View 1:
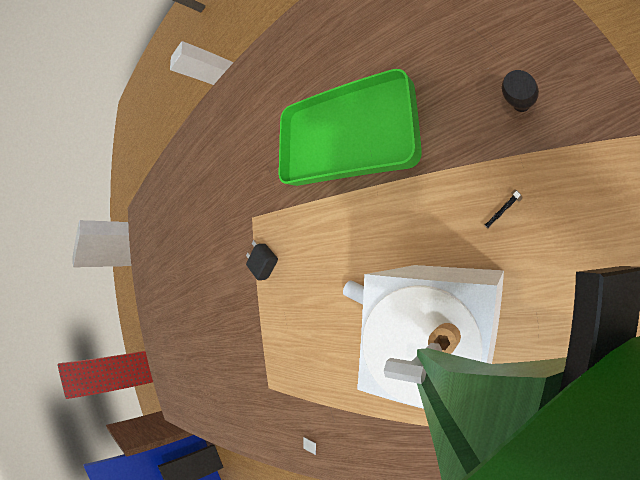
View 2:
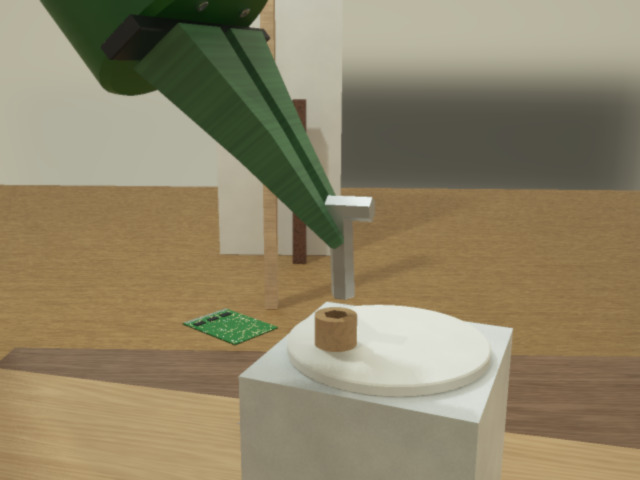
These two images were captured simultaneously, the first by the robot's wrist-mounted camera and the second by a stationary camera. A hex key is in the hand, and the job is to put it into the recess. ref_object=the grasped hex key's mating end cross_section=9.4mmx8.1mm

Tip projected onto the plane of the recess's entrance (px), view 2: [342, 312]
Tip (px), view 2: [343, 296]
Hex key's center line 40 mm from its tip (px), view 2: [339, 196]
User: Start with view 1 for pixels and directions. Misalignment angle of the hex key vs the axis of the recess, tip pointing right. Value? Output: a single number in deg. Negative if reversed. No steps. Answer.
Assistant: -1.6
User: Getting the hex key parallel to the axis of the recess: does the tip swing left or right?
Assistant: Right
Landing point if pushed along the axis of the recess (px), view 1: [438, 346]
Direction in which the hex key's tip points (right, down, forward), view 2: [0.04, 0.96, 0.29]
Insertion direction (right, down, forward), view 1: [0.62, 0.01, 0.79]
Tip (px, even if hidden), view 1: [434, 350]
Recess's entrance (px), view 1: [442, 342]
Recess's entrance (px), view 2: [335, 314]
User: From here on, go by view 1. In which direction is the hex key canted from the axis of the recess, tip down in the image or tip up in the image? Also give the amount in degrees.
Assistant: Down, 3.1°
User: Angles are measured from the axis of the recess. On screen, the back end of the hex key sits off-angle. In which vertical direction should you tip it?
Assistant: Down
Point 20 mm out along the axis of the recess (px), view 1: [431, 354]
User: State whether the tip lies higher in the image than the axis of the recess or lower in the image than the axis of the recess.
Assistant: Lower
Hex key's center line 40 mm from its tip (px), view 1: [410, 375]
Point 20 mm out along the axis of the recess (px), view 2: [336, 265]
